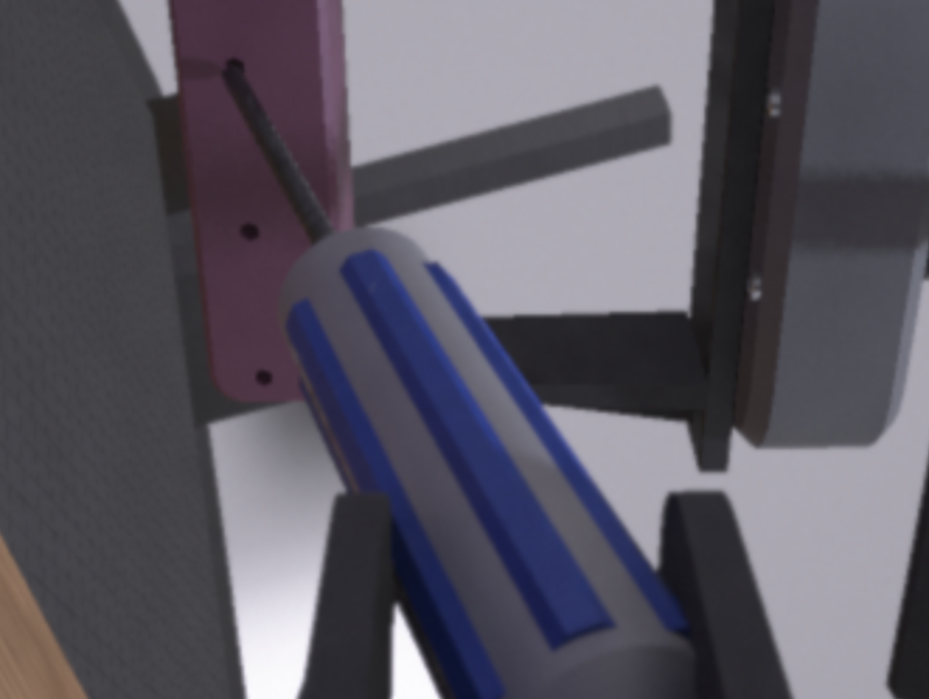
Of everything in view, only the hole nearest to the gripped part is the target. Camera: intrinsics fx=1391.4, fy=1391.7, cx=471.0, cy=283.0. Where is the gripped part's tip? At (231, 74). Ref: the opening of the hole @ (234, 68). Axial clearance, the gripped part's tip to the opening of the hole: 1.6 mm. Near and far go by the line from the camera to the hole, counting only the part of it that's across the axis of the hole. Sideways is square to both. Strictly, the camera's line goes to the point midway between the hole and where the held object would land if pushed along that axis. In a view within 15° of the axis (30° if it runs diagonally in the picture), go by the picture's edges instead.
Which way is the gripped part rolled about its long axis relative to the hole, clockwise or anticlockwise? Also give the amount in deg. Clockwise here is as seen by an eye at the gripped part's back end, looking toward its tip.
Unclear from this view: probably between 22° clockwise and 11° anticlockwise. A closer look or another angle would help.

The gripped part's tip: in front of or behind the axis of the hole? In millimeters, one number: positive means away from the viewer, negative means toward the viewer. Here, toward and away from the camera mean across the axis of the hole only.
0.5

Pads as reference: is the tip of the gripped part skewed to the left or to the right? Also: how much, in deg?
Left, 20°
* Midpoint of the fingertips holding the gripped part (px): (526, 545)
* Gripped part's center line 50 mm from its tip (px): (309, 213)
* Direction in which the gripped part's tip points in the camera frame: [-0.34, -0.48, 0.80]
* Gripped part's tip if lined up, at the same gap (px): (232, 71)
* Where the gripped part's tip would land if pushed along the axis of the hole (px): (232, 70)
